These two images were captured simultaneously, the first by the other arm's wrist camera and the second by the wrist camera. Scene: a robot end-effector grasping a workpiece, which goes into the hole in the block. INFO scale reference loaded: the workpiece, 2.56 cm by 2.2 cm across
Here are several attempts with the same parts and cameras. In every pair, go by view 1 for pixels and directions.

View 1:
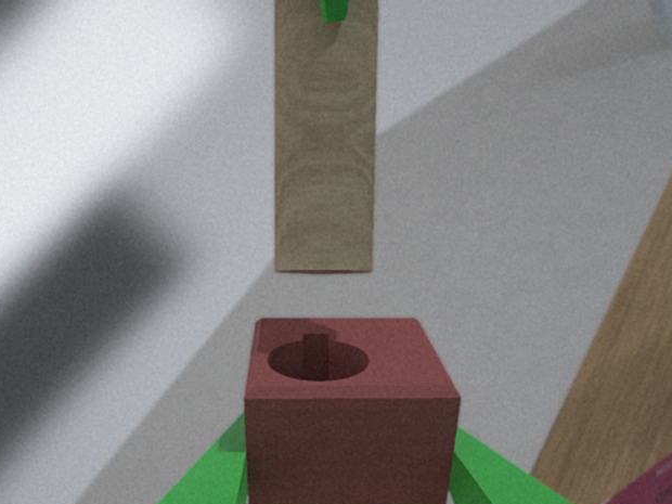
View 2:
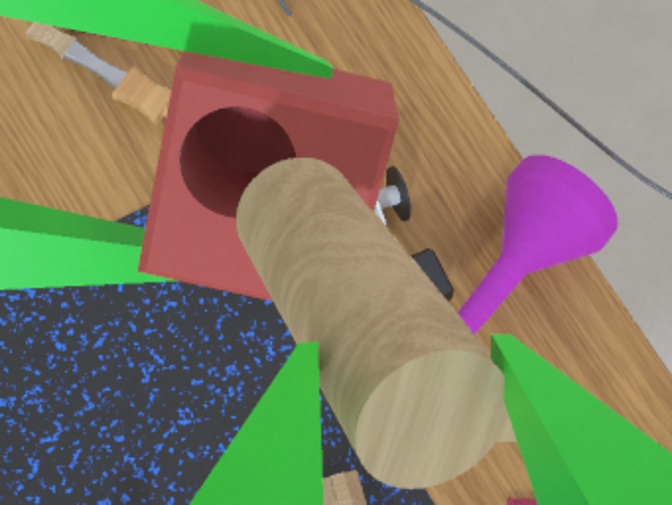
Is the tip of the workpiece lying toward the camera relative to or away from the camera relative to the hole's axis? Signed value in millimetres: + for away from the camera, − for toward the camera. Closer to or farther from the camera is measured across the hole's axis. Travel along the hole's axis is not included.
12.1
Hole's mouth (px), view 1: (317, 358)
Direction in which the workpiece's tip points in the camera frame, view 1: [-0.01, 0.99, 0.15]

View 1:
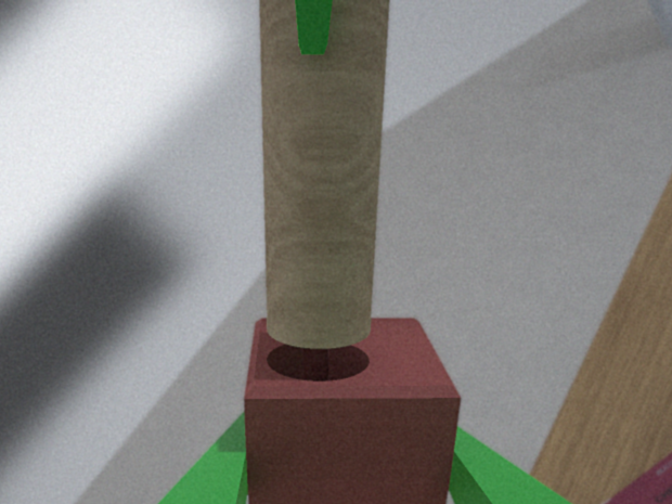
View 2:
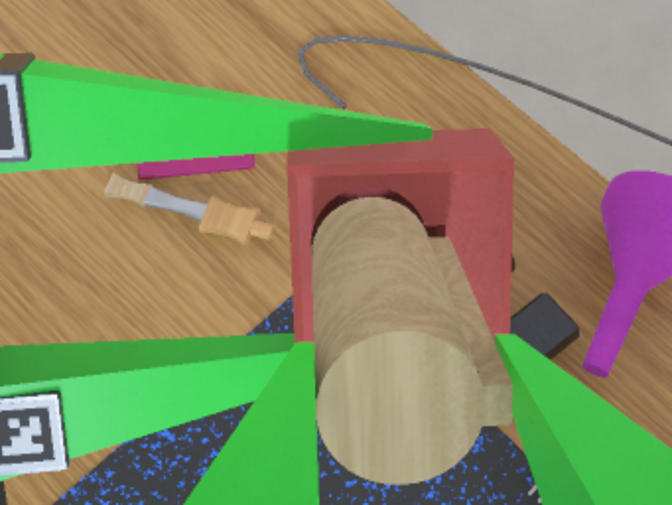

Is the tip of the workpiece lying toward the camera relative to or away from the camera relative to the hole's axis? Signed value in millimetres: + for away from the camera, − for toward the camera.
0.0
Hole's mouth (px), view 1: (317, 358)
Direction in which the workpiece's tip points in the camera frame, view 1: [0.00, 0.89, 0.45]

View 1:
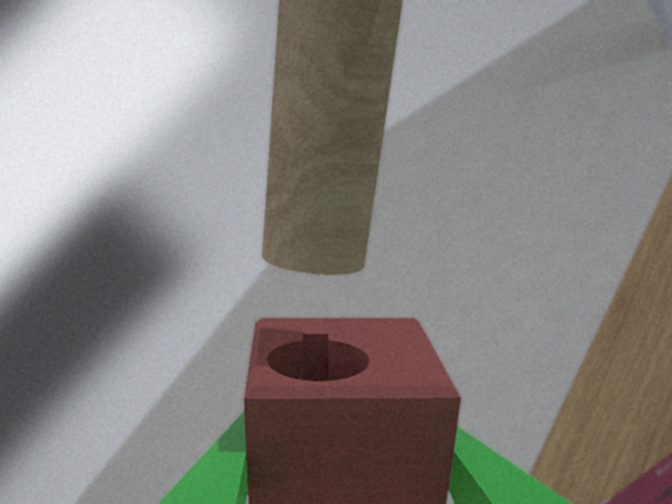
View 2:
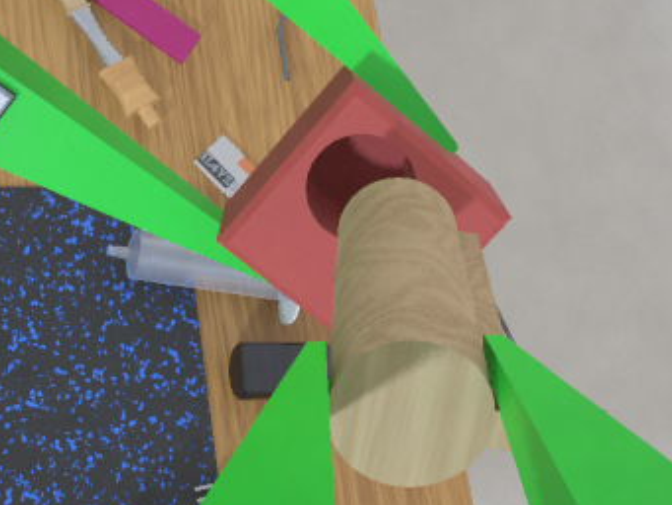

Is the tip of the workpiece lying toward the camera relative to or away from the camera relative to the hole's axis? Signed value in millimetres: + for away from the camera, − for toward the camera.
6.5
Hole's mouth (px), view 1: (317, 358)
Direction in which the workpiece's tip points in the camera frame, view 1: [-0.09, 0.89, 0.44]
